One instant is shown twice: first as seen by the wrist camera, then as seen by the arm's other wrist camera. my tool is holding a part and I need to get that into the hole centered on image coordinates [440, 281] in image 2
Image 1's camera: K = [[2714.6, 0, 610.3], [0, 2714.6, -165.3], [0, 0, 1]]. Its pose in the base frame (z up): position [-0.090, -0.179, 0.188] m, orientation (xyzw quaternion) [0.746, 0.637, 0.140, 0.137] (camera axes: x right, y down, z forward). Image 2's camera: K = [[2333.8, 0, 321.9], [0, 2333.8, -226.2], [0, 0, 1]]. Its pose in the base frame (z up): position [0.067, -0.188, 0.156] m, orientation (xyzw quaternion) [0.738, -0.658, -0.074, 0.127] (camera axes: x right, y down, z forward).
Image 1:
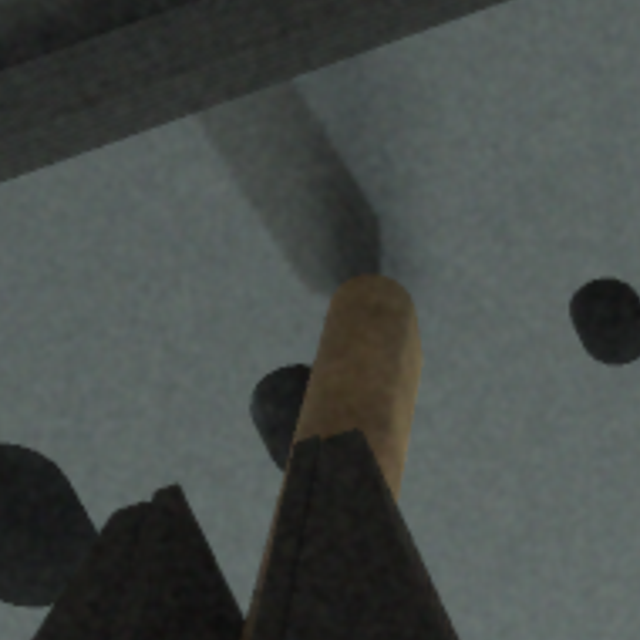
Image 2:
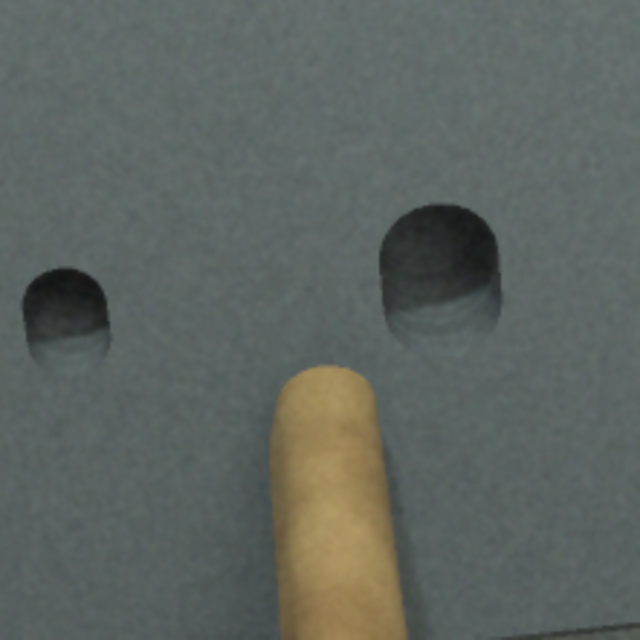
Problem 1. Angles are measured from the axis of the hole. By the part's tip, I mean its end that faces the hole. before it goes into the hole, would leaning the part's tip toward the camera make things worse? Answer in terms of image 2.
yes
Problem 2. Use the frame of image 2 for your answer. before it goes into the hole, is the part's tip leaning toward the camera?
yes
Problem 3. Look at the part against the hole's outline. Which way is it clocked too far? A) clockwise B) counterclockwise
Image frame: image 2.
A
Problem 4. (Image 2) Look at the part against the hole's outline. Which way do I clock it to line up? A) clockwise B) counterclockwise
B
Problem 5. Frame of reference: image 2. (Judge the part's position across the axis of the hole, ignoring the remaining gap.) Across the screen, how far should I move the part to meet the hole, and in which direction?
8 mm to the right
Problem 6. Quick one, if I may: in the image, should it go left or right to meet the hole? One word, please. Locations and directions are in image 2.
right
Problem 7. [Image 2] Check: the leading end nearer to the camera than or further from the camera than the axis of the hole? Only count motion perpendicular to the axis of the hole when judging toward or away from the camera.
Further
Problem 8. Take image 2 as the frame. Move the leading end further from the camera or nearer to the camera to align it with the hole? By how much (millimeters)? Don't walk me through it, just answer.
Nearer, 6 mm
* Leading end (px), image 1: (375, 334)
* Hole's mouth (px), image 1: (310, 425)
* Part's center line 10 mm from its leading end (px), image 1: (359, 409)
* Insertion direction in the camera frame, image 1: [-0.03, -0.38, 0.92]
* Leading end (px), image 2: (321, 423)
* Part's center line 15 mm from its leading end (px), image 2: (342, 632)
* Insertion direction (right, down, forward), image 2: [-0.06, -0.28, 0.96]
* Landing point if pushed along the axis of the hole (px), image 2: (318, 396)
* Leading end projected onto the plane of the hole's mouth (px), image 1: (377, 310)
